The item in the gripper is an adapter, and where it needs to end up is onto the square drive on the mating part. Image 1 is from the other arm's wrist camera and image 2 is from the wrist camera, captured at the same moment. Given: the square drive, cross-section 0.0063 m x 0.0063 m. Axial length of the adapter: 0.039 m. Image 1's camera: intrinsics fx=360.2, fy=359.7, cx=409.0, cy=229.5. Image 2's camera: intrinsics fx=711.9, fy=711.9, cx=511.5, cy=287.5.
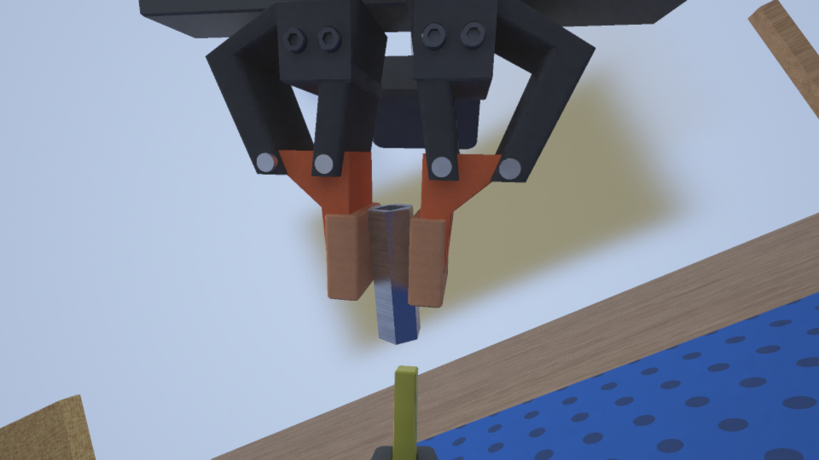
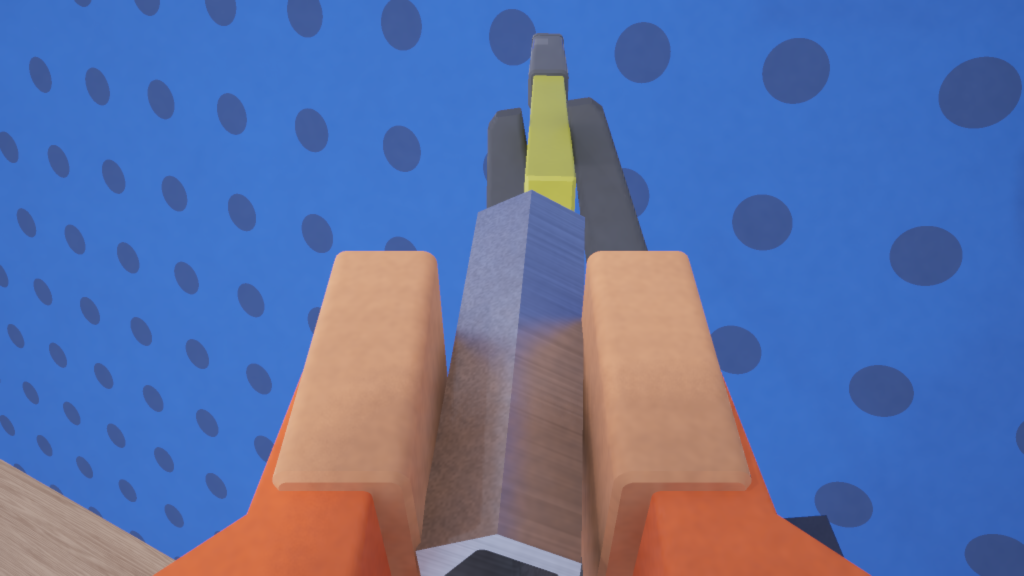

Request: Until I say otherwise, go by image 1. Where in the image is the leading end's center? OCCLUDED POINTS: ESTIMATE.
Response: (400, 333)
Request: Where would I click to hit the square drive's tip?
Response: (406, 368)
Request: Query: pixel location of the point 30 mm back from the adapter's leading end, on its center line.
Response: (392, 238)
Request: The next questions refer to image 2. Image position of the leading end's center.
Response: (530, 236)
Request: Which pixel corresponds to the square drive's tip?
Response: (549, 201)
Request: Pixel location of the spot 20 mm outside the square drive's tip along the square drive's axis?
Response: (550, 269)
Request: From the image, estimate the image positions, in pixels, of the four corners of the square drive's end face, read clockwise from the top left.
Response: (528, 180), (572, 181), (570, 222), (527, 221)
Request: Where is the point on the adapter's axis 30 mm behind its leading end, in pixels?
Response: (508, 471)
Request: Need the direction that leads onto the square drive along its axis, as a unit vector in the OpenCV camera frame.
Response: [0.04, -0.45, 0.89]
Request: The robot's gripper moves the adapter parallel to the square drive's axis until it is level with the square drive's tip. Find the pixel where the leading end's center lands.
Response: (532, 204)
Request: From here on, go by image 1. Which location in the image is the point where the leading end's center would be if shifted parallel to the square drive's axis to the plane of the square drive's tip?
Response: (399, 368)
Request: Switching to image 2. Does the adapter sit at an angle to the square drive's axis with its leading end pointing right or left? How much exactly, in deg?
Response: right, 2°
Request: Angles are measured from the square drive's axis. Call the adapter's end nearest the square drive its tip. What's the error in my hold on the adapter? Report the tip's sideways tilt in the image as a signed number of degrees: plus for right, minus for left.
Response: 2°
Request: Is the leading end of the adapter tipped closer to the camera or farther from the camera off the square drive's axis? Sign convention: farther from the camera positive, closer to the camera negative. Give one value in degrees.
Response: -17
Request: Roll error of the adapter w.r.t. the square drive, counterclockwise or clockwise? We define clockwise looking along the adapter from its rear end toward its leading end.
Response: clockwise
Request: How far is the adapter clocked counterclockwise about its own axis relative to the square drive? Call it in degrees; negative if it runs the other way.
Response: -31
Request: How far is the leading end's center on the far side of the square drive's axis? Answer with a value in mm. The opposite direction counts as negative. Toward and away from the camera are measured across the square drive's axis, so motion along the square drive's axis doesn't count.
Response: 0.4
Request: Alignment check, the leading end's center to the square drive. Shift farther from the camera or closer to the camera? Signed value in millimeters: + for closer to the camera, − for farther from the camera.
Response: 0.4
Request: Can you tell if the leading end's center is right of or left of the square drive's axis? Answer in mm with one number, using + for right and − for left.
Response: -2.2
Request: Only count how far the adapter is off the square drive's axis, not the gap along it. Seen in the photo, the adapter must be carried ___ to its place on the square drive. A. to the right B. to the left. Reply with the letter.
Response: A
